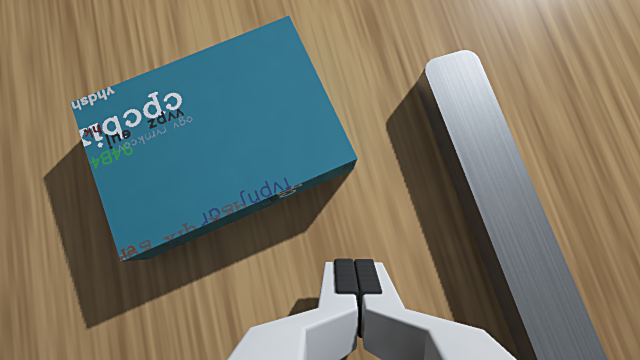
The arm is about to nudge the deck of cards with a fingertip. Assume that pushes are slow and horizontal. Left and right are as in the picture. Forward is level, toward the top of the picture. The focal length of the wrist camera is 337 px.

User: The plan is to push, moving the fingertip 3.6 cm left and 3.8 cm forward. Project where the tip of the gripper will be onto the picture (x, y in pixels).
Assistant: [251, 171]

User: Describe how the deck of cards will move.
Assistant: It slides along with almost no turn.
